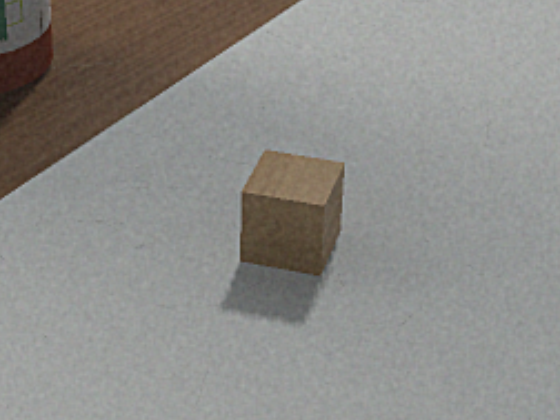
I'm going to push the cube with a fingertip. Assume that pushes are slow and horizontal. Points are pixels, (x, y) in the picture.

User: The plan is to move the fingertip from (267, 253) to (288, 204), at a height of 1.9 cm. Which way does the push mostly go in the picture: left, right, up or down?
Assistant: up

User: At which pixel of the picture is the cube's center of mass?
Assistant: (292, 212)

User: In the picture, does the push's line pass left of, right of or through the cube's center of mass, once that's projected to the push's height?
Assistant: Through it

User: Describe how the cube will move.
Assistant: It slides along with almost no turn.
